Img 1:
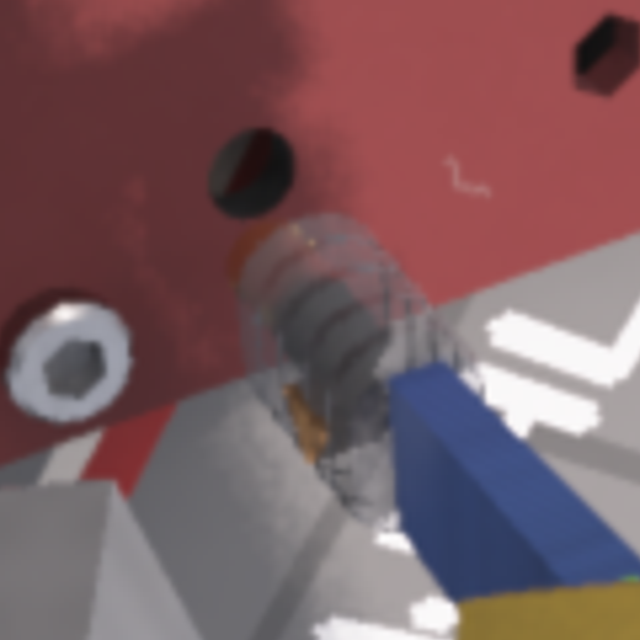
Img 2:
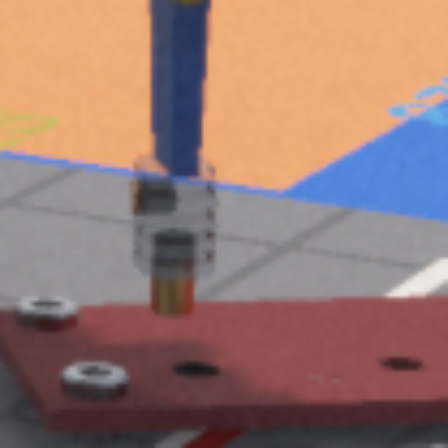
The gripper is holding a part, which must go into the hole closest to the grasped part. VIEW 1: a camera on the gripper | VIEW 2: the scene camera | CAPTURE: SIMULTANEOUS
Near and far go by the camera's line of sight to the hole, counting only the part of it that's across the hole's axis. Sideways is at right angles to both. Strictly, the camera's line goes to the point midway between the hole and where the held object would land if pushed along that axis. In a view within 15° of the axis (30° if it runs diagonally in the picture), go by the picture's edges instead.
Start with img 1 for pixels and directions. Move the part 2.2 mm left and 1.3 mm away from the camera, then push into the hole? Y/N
No. That move goes the wrong way. Shift the part 2.2 mm right and 1.3 mm away from the camera. Then push it straight in.
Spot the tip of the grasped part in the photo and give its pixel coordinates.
(265, 258)
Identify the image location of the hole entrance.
(252, 174)
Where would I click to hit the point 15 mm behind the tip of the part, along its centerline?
(420, 446)
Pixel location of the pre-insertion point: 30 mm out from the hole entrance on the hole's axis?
(587, 534)
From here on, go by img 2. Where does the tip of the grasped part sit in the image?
(172, 310)
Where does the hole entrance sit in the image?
(195, 369)
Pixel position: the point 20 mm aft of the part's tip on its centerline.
(176, 114)
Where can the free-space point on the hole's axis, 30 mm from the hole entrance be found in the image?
(211, 73)
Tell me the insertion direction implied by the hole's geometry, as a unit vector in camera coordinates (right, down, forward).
[0.03, 0.95, 0.30]
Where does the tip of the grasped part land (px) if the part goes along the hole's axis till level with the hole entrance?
(169, 370)
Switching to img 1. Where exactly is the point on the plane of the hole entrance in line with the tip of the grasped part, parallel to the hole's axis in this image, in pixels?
(203, 190)
